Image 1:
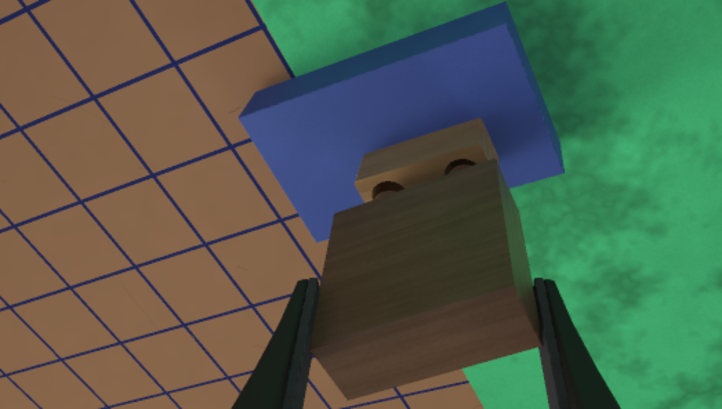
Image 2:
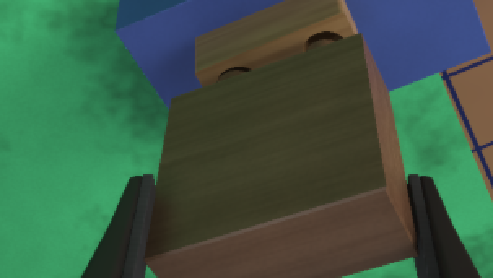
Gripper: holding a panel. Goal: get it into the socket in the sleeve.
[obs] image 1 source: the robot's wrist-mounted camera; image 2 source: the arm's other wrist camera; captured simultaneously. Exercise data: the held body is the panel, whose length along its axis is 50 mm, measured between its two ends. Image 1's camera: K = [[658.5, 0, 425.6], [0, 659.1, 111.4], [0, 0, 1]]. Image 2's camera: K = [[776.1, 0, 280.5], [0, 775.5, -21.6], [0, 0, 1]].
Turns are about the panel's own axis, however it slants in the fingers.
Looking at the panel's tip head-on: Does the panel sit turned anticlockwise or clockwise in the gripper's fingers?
clockwise
